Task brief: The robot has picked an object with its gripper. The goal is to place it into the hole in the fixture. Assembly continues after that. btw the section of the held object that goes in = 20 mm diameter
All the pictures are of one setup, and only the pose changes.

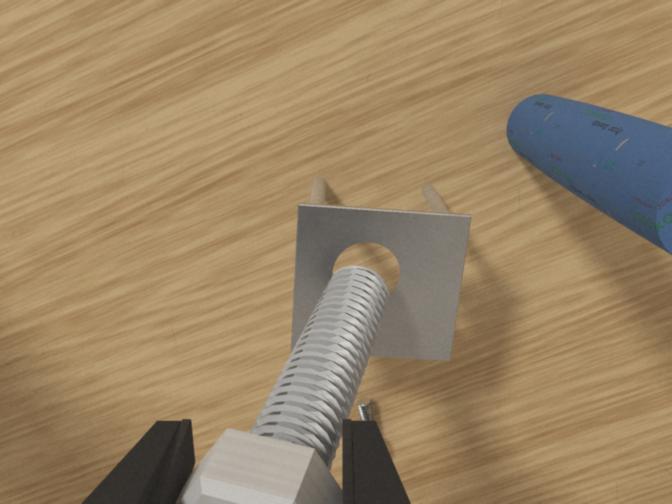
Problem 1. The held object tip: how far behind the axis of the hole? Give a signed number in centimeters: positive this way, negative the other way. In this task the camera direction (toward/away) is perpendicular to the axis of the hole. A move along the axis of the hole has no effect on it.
0.28
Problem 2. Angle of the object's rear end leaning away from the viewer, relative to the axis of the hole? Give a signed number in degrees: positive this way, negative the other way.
10

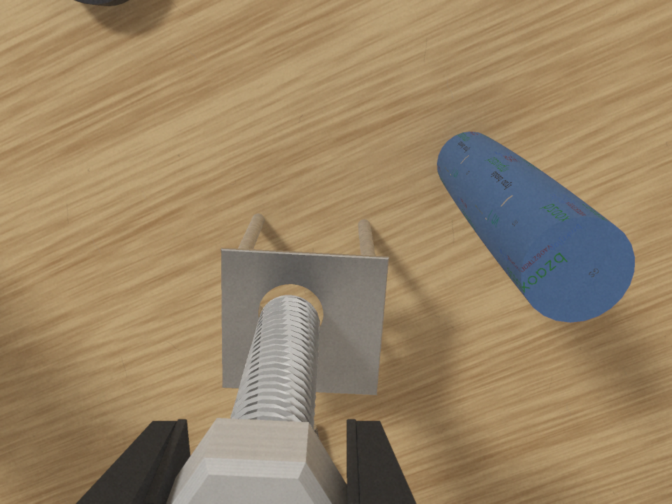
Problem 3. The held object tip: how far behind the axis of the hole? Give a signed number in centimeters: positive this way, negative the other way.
0.00
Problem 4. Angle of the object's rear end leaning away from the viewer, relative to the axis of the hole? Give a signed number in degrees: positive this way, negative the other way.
0

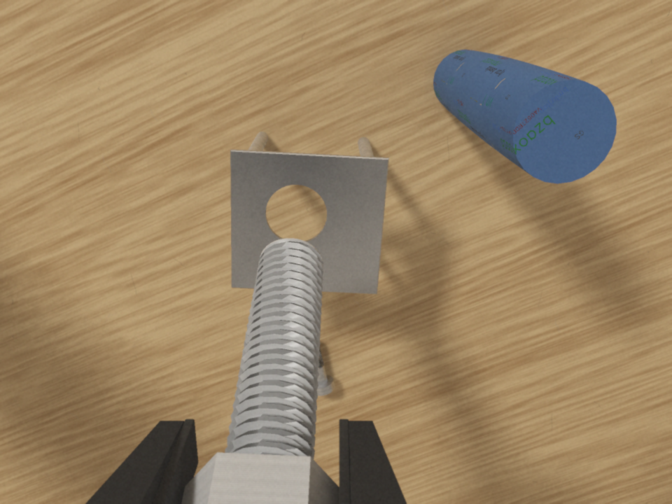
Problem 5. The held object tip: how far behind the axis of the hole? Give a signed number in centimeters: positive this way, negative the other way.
0.48
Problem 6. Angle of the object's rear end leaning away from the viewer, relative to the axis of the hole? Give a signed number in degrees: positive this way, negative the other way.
18
